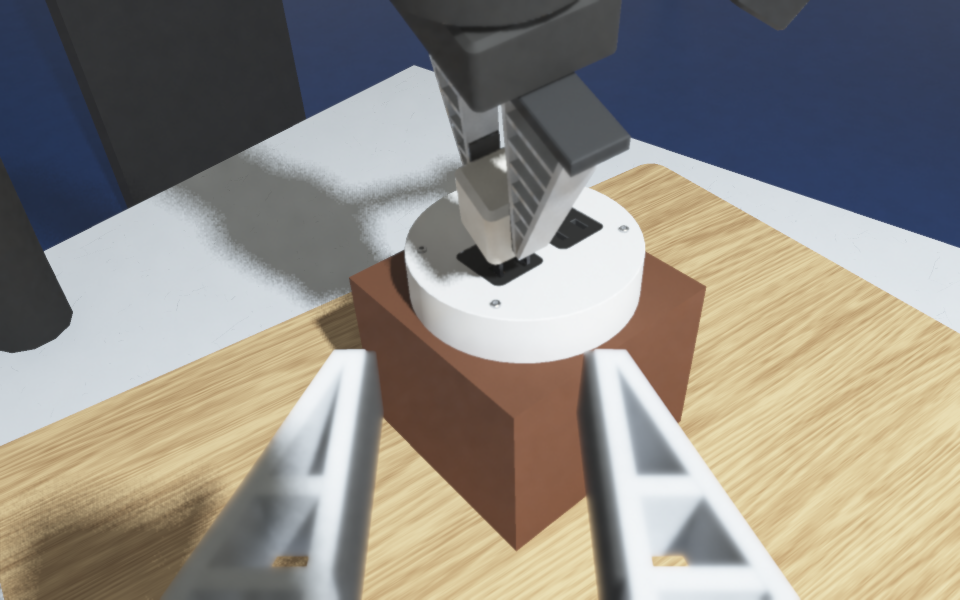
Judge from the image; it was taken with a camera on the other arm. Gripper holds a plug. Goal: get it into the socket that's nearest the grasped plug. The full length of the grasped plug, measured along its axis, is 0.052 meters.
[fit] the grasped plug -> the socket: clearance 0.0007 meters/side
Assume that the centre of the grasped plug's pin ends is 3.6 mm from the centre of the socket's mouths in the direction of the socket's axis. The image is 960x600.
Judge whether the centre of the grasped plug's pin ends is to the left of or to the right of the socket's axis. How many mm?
3 mm right

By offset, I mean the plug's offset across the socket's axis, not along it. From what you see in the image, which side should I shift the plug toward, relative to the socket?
The left

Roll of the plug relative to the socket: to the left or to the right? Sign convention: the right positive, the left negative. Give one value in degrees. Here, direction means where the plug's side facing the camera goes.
-12.6

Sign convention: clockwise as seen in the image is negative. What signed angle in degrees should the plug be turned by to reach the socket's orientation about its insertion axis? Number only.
12.6

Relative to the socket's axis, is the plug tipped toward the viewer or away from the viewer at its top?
Toward

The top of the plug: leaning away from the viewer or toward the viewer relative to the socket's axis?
Toward

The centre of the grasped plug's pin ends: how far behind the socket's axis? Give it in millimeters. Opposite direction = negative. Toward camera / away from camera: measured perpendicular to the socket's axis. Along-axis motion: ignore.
-4

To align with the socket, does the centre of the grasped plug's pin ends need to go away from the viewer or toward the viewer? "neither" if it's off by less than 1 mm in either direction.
Away

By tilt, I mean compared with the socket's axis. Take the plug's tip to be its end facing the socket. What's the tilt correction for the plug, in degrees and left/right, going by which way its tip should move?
1.7° left

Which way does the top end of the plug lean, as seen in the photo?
Left
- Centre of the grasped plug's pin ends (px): (505, 256)
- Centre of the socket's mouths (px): (499, 258)
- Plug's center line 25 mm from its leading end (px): (503, 222)
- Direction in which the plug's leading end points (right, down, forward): [0.07, 0.50, 0.86]
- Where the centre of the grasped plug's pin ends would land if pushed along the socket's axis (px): (505, 263)
